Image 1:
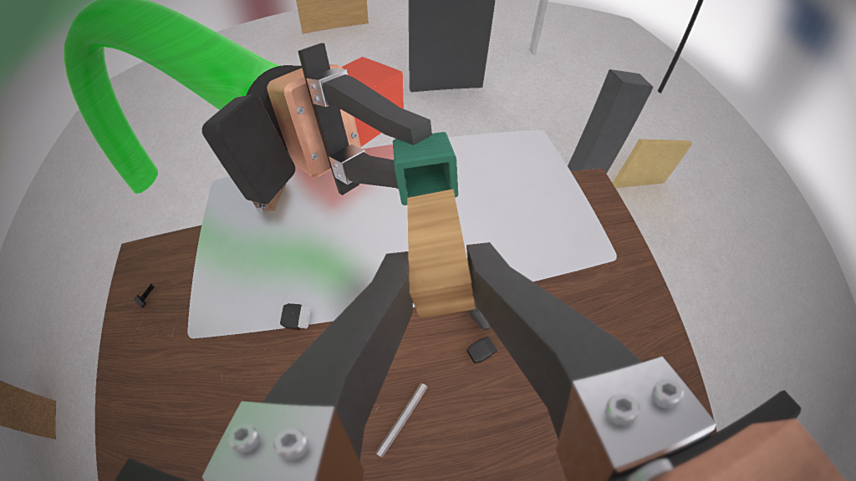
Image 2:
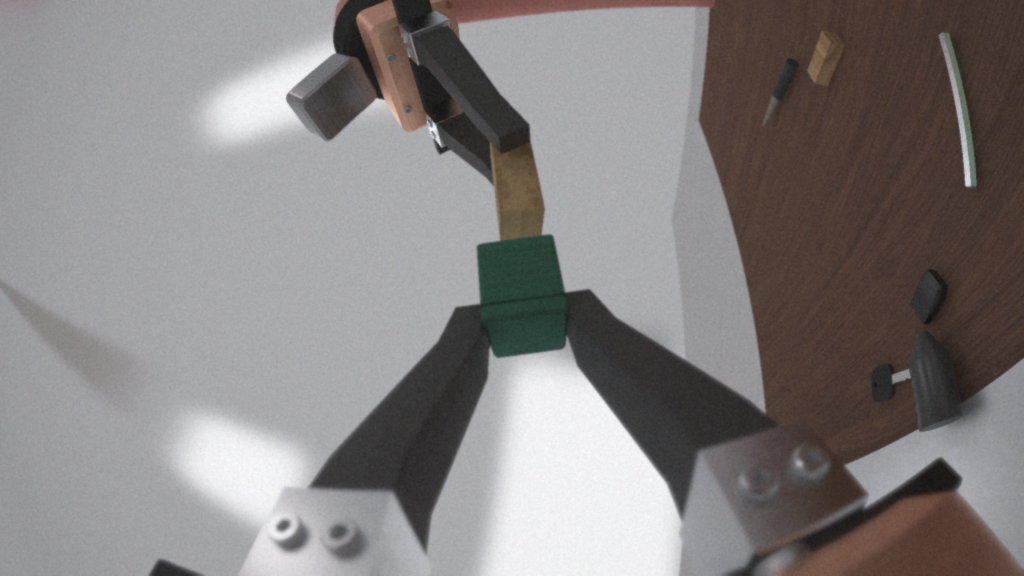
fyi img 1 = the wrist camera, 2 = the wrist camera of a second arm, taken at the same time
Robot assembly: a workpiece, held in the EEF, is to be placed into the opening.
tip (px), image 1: (433, 207)
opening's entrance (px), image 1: (427, 181)
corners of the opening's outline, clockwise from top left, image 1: (403, 169), (448, 162), (450, 192), (408, 198)
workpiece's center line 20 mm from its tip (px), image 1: (437, 242)
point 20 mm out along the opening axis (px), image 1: (434, 210)
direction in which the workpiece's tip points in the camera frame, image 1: [-0.06, -0.69, 0.72]
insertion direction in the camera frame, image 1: [-0.12, -0.69, 0.72]
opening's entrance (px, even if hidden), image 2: (518, 265)
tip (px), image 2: (521, 227)
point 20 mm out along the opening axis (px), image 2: (511, 216)
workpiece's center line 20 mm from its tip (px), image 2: (514, 183)
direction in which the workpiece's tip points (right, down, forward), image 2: [0.11, 0.88, -0.47]
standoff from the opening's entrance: 14.8 mm
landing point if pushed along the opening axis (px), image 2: (527, 264)
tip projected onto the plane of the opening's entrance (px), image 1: (428, 186)
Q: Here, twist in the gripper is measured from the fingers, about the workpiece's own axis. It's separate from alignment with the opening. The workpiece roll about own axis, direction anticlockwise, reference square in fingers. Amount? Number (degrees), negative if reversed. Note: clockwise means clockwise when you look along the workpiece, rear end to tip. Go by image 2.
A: 6
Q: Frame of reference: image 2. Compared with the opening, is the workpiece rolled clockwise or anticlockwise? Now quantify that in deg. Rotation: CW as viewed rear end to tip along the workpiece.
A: 6° anticlockwise
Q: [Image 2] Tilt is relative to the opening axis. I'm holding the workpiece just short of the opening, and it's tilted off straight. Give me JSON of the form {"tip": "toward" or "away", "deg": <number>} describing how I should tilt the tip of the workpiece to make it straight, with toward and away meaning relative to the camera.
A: {"tip": "toward", "deg": 4}
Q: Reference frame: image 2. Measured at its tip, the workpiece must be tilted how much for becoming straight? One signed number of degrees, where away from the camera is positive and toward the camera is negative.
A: -4°
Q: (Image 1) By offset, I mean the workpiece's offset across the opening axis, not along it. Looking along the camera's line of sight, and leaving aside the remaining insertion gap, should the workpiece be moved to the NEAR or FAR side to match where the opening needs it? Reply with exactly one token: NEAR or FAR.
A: NEAR
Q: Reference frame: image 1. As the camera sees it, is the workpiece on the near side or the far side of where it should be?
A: the far side
